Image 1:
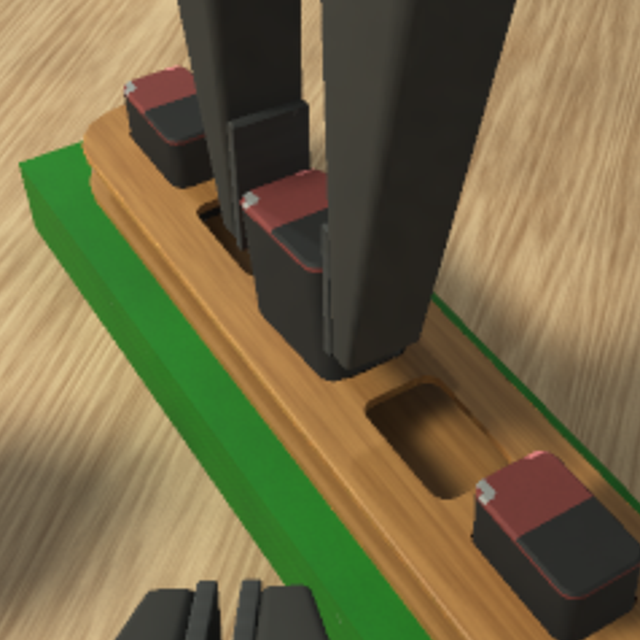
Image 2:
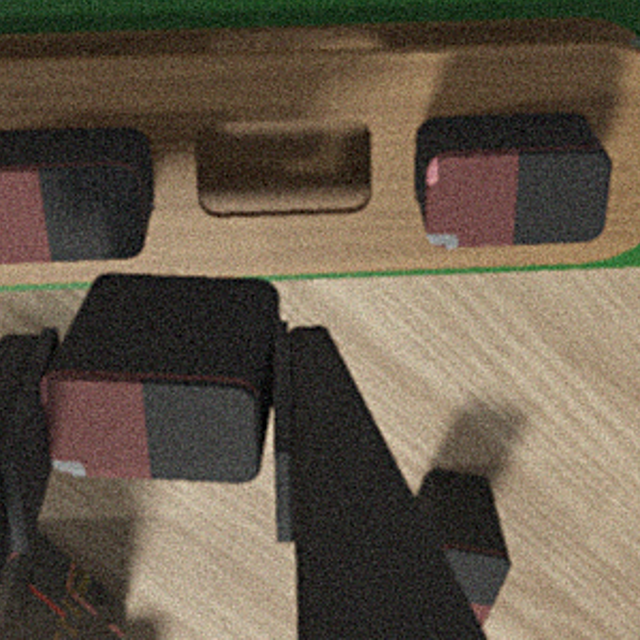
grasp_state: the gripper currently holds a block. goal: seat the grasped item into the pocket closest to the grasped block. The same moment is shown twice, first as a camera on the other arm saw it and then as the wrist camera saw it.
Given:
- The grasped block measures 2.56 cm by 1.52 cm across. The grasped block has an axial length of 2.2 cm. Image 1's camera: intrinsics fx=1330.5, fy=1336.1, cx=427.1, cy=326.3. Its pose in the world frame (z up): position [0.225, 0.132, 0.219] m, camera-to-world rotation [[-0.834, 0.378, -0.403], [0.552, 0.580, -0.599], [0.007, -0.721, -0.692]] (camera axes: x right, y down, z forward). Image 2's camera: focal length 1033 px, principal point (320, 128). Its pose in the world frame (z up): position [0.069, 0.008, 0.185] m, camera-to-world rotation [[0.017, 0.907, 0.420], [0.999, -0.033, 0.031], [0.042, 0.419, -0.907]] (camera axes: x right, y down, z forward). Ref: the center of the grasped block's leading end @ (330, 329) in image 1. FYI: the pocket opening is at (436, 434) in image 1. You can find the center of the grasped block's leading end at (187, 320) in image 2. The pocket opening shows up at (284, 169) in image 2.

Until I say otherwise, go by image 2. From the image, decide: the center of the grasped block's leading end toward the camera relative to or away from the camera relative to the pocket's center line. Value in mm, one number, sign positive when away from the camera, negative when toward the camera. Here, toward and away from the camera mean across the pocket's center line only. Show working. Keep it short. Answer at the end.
Image 2: leading end at (187, 320), pocket at (284, 169)
Image 1: leading end at (330, 329), pocket at (436, 434)
Let g be the gap along the axis, d the offset away from image 2's camera, and s the offset to the right in image 2
s ≈ -12.4 mm
In image 2 it looks 20.0 mm out along the axis: 0.46 g + 0.89 d + 0.08 s = 20.0
In image 1 it looks 16.7 mm out along the axis: 0.66 g - 0.36 d - 0.66 s = 16.7
Solving: g = 20.1 mm, d = 13.2 mm
=> +13.2

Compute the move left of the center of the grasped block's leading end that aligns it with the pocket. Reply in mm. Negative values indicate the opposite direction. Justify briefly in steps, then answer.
Leading end at (187, 320), pocket at (284, 169)
Gap along the axis ≈ 20.2 mm
Pushed straight in, it lands at (197, 242)
Its miss has a component of 82.3 px left
Scale that way ≈ 6.64 px/mm
Offset = 82.3 / 6.64 = 12.4 mm
=> -12.4

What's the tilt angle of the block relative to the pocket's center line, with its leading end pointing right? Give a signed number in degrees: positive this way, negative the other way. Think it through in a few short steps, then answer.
Leading end at (187, 320)
20 mm back along its center line: (154, 419)
If it were straight, that would be at (175, 419)
The difference has a component of 20.6 px left
At about 8.54 px/mm, that's 20.6 / 8.54 = 2.4 mm
Its rear end leans asin(2.4 / 20) = 7° that way, so its leading end points right
=> +7

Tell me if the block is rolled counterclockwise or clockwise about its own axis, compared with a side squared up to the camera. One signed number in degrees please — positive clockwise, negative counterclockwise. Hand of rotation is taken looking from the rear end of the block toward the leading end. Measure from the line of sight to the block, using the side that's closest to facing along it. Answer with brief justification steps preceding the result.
Across its leading end, its midline runs from (98, 316) to (277, 323)
Square to the camera, that would run from (100, 292) to (273, 347)
So it's rolled about 19° counterclockwise
=> -19

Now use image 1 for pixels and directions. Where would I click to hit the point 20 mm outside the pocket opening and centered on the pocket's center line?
(438, 351)

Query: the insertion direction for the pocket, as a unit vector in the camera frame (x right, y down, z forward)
[-0.01, 0.72, 0.69]

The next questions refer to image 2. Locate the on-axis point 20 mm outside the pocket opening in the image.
(285, 239)

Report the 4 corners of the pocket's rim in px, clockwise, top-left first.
(191, 124), (372, 118), (372, 213), (199, 219)

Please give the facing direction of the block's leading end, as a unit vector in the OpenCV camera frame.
[0.08, -0.42, 0.90]

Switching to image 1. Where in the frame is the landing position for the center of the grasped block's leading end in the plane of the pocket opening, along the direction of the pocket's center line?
(335, 413)
